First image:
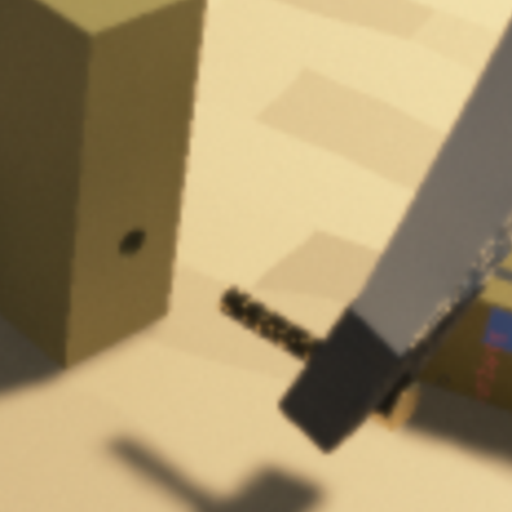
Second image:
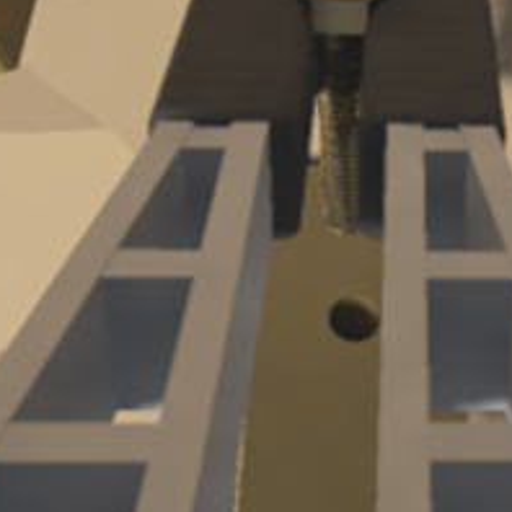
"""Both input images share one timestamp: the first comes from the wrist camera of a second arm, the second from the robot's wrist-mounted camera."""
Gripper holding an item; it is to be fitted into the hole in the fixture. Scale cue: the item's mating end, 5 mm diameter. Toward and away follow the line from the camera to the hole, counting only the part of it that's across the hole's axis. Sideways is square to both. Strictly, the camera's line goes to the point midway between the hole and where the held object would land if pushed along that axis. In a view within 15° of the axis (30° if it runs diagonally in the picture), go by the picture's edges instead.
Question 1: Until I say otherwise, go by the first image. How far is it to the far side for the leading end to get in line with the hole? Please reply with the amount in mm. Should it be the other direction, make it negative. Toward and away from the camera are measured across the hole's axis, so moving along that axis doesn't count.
-2
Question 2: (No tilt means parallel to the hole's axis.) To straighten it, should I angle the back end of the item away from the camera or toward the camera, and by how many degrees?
Toward the camera, 5 degrees
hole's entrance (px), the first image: [131, 243]
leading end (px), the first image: [226, 298]
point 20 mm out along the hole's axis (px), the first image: [215, 307]
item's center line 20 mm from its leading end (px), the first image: [326, 359]
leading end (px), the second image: [347, 216]
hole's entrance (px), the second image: [354, 318]
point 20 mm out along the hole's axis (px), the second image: [376, 215]
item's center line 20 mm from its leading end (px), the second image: [344, 86]
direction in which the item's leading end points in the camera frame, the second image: [-0.06, 0.69, 0.72]
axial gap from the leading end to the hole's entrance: 20 mm
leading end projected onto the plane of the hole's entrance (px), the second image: [328, 319]
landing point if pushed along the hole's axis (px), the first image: [144, 236]
